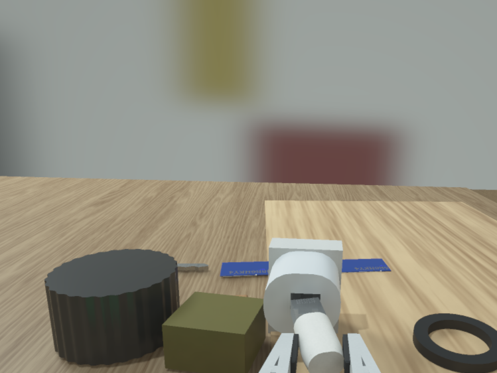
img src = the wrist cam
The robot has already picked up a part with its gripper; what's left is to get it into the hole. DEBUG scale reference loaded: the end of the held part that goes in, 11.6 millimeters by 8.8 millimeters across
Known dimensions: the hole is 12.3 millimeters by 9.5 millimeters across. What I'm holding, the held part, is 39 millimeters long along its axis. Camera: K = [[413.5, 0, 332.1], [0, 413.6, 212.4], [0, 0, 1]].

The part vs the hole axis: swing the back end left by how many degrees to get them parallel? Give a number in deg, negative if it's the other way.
+13

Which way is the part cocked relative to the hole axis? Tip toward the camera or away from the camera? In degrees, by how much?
0°

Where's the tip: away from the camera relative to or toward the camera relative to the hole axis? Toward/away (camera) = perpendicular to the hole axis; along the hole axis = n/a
away

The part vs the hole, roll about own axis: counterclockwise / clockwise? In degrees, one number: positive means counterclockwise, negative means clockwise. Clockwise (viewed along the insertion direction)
+2

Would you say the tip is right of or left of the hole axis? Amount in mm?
left, 0.2 mm
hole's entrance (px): [305, 301]
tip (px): [304, 305]
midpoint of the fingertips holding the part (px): [320, 340]
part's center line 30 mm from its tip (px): [320, 348]
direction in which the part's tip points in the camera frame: [-0.25, -0.29, 0.92]
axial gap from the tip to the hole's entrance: 1.5 mm
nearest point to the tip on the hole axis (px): [305, 303]
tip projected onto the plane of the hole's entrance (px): [304, 303]
